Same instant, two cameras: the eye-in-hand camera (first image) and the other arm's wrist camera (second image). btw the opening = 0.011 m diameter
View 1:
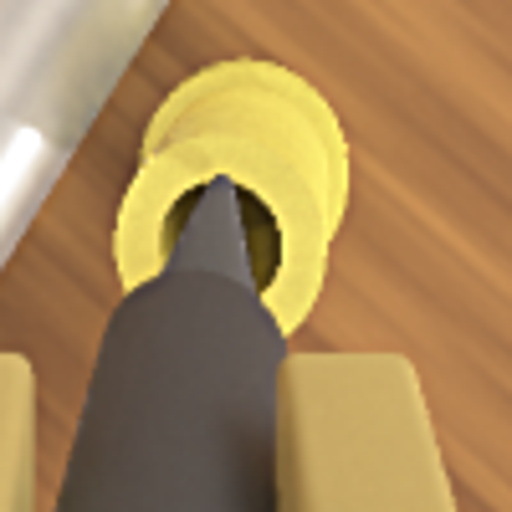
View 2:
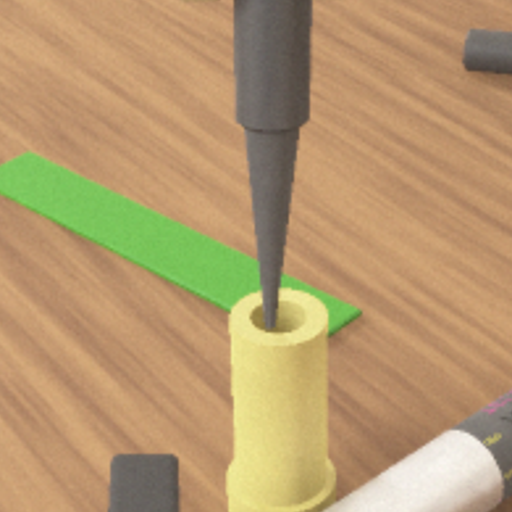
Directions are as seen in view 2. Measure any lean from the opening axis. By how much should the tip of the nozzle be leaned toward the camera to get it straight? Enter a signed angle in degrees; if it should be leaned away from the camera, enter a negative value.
-8°
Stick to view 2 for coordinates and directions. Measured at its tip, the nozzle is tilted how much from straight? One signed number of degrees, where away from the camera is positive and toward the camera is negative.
-8°
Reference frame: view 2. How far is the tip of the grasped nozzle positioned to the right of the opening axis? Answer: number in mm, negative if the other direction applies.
-2
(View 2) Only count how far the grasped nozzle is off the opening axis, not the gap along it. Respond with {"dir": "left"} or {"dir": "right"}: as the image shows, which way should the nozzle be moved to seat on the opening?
{"dir": "right"}
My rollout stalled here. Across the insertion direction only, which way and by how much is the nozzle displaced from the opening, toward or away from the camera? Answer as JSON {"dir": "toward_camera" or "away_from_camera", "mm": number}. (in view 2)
{"dir": "toward_camera", "mm": 5}
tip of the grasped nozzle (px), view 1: (221, 184)
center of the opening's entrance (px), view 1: (220, 245)
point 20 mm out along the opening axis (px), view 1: (205, 292)
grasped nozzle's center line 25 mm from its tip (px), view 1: (206, 284)
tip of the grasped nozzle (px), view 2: (270, 326)
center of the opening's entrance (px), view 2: (278, 316)
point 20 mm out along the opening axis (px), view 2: (277, 227)
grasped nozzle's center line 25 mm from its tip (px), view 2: (271, 201)
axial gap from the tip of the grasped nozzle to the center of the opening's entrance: 2 mm
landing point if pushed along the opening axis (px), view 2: (270, 332)
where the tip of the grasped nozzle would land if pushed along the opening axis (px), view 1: (222, 181)
